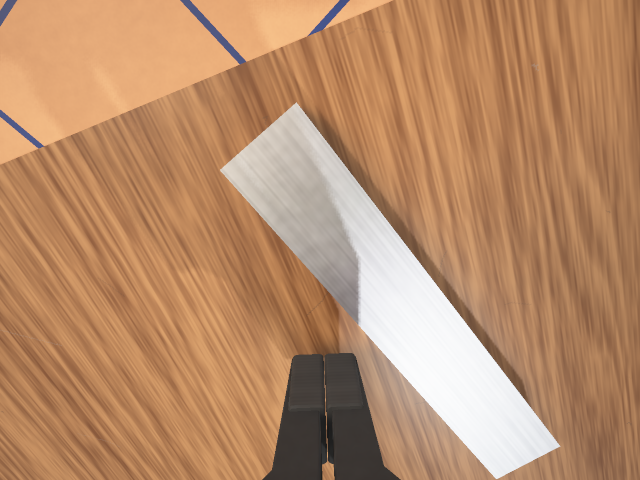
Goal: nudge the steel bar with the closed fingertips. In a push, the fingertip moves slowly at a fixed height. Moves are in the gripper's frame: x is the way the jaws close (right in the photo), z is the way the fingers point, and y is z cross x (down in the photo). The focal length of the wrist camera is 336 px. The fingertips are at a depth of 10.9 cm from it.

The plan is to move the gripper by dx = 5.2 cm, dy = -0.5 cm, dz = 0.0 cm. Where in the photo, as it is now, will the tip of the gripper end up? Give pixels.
[485, 360]

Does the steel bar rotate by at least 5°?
Yes.

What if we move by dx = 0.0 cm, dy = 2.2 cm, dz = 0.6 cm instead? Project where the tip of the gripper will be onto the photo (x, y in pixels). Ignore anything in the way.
[326, 416]
